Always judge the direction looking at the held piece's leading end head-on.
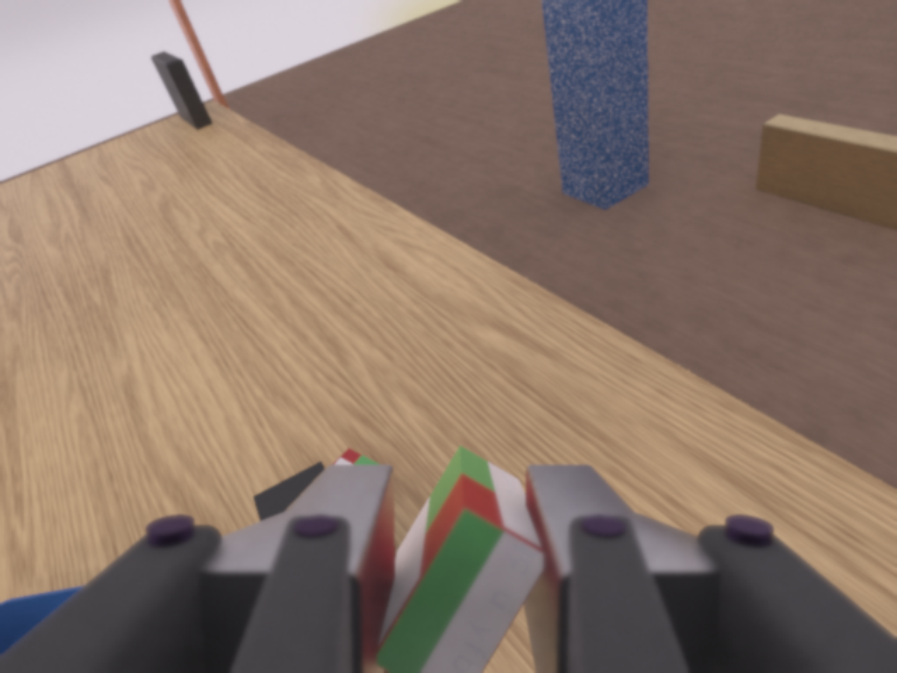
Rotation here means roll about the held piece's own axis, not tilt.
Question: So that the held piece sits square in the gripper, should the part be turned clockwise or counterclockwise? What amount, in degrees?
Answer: Clockwise, 31°
